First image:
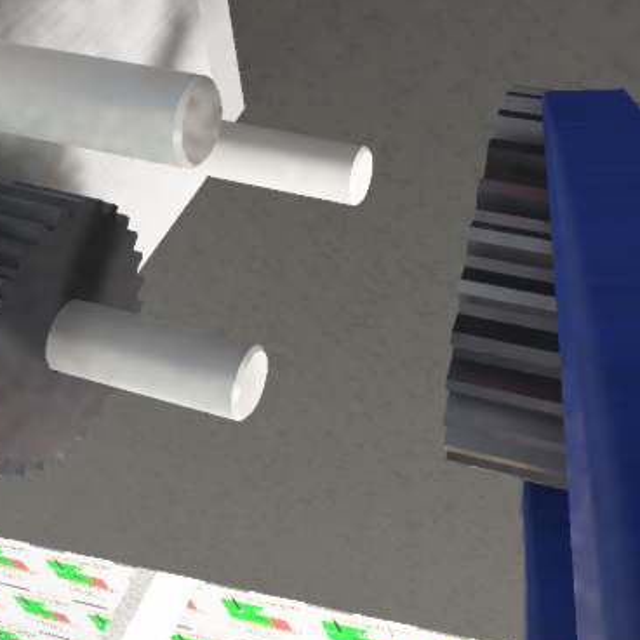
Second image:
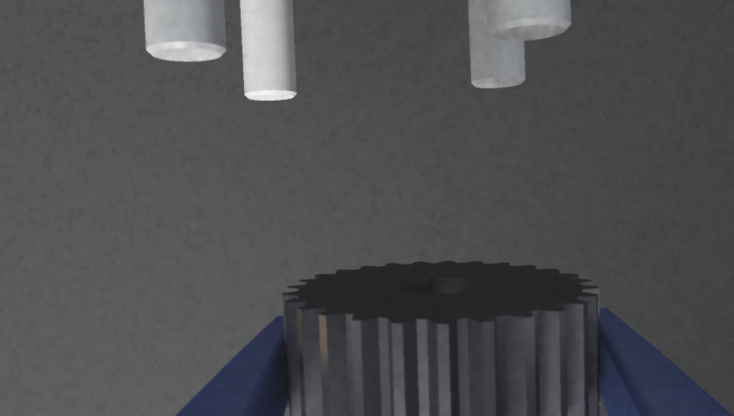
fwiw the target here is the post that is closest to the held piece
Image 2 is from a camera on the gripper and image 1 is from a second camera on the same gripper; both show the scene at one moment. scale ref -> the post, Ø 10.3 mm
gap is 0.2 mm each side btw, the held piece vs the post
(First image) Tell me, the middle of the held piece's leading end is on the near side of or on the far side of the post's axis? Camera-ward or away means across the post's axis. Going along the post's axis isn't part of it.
Far side

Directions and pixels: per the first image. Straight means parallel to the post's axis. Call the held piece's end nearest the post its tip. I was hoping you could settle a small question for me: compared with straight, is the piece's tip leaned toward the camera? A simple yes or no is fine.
Yes

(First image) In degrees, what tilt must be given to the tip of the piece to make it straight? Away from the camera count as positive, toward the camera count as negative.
+2°

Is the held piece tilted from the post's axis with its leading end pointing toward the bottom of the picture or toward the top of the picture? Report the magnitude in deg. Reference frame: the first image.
Down, 1 degree
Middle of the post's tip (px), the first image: (202, 123)
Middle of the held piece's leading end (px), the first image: (486, 269)
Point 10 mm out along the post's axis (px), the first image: (288, 139)
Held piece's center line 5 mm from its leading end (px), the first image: (533, 278)
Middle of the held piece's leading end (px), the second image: (437, 285)
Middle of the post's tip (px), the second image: (528, 33)
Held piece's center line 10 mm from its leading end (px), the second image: (439, 361)
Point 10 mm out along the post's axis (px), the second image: (531, 112)
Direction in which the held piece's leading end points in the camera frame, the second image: [-0.03, -1.00, -0.07]
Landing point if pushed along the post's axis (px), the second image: (427, 39)
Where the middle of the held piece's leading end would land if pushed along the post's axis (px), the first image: (218, 212)
